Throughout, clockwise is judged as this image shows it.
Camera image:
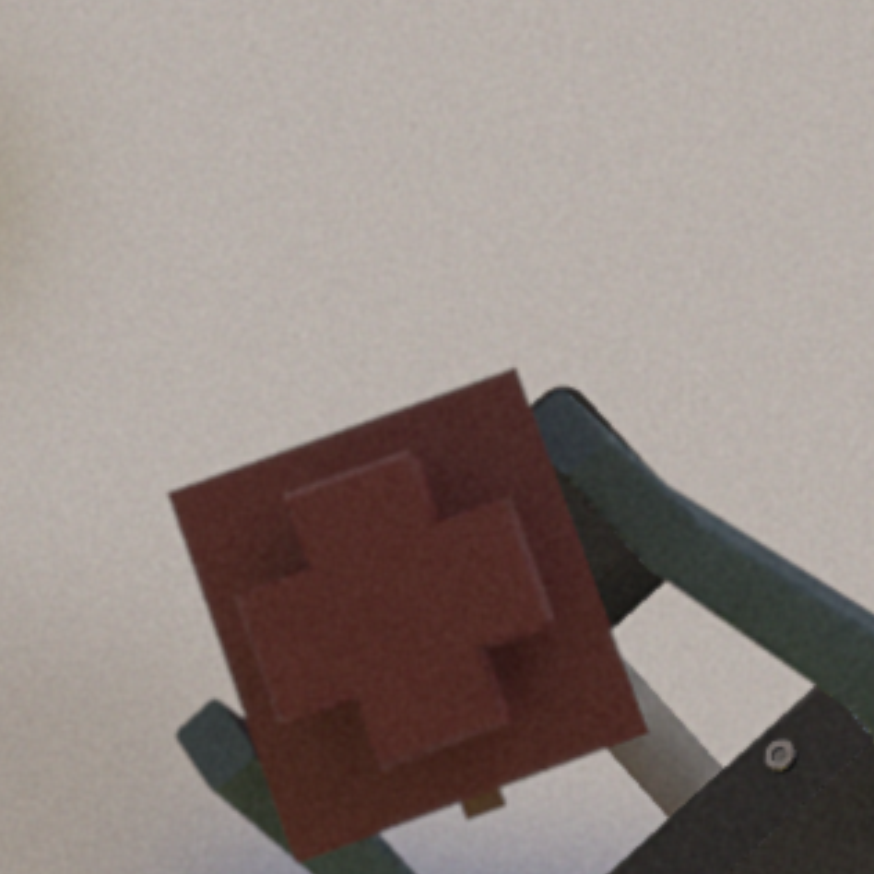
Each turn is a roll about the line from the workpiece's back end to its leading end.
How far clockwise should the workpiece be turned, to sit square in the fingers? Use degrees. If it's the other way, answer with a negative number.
-22
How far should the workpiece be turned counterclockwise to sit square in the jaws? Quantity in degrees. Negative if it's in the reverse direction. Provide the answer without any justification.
22
